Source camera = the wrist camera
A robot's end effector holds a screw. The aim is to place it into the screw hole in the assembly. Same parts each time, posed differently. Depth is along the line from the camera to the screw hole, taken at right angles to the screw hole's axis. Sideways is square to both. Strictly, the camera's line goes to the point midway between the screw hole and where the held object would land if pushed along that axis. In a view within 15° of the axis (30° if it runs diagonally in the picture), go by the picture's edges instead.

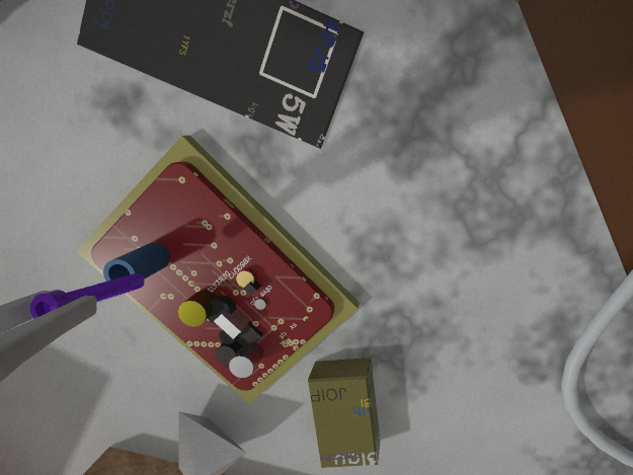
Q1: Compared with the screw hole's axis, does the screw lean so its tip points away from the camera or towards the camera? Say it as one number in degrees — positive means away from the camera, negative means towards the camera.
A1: -1
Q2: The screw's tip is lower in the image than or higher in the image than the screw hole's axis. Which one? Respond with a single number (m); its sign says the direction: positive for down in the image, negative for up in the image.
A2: 0.003

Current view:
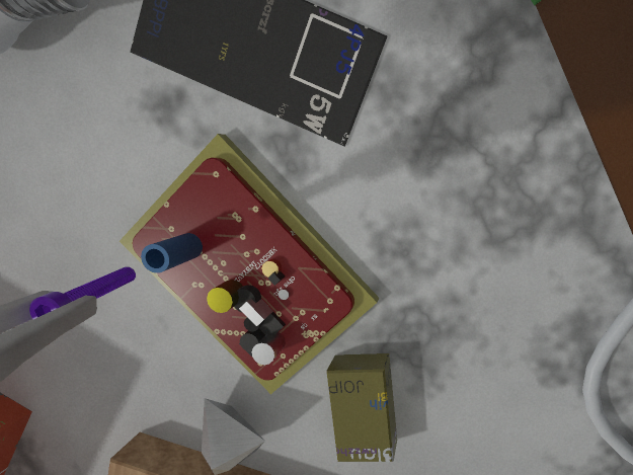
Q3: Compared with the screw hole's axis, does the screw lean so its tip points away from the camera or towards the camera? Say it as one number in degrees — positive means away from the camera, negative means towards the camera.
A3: 4
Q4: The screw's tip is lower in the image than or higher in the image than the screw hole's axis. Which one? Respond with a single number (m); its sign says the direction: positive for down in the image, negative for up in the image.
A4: 0.001

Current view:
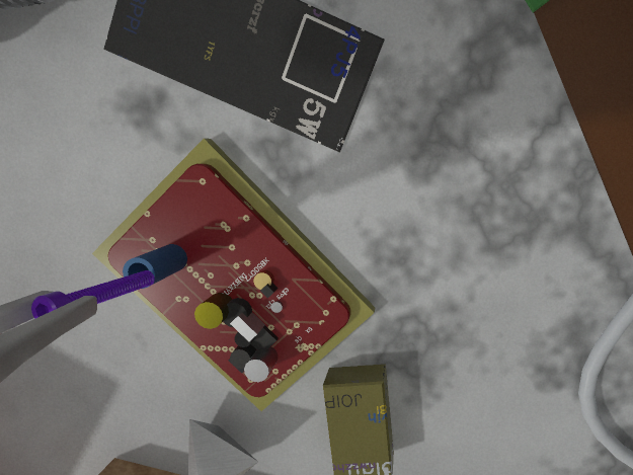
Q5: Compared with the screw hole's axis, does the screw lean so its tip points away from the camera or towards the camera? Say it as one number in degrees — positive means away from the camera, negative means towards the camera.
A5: -11
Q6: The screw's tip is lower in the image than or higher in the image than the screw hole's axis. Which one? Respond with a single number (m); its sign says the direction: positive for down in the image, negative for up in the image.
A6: 0.002

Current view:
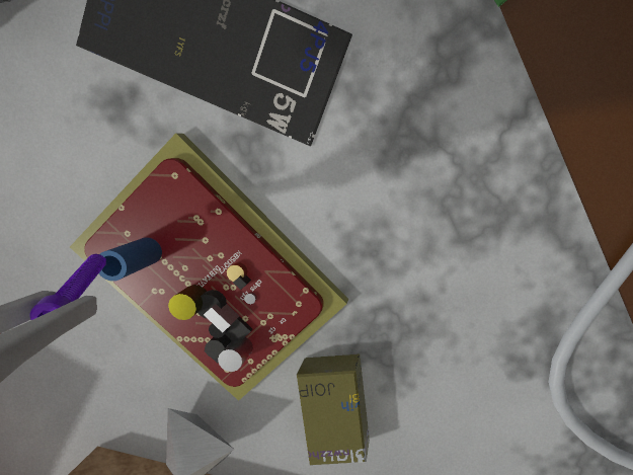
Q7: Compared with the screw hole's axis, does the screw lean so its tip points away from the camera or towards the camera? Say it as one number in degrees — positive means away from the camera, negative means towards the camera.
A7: 11
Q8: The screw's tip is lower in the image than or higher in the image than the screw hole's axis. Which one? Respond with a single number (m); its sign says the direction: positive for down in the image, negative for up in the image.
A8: -0.002

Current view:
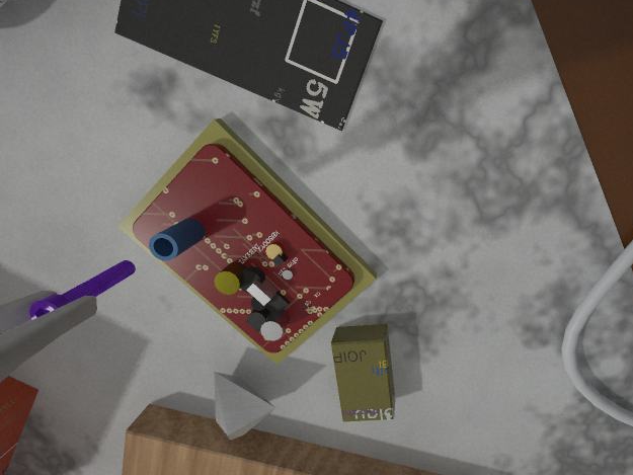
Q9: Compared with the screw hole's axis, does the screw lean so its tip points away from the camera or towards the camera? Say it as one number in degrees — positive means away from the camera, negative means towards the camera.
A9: 0
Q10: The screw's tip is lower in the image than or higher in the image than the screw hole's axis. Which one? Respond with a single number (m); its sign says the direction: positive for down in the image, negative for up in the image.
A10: 0.000
